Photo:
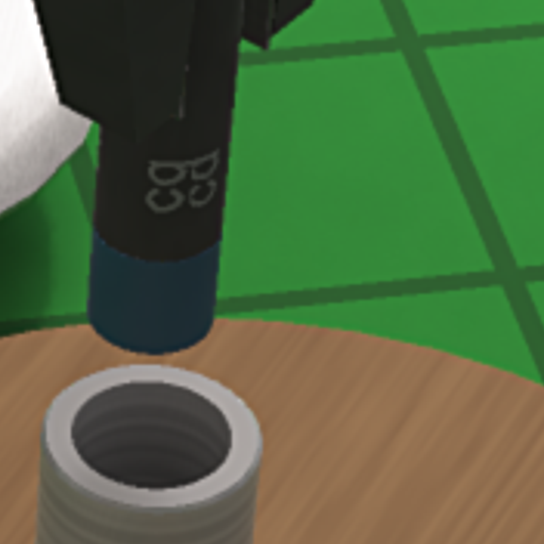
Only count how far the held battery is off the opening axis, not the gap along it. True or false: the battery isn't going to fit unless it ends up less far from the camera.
True
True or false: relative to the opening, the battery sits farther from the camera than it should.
True
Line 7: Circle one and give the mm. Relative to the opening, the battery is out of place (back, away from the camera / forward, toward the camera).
Back, away from the camera, 3 mm
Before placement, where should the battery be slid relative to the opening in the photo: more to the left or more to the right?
It should be slid more to the right.
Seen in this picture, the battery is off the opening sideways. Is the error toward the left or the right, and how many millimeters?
Toward the left, 1 mm
